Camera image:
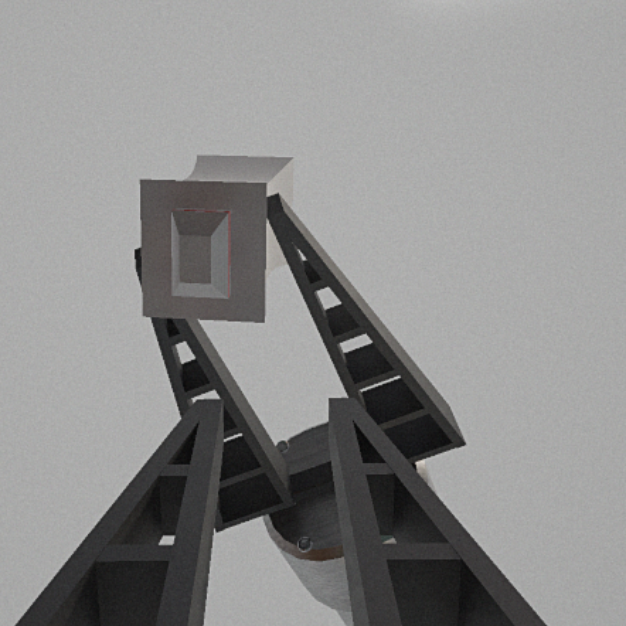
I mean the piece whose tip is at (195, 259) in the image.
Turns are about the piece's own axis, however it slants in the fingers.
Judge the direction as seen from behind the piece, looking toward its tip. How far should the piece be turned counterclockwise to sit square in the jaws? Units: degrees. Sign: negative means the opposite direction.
-23

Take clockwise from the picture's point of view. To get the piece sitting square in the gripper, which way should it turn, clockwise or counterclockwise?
counterclockwise

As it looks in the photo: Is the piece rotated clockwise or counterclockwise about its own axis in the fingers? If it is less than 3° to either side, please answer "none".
clockwise
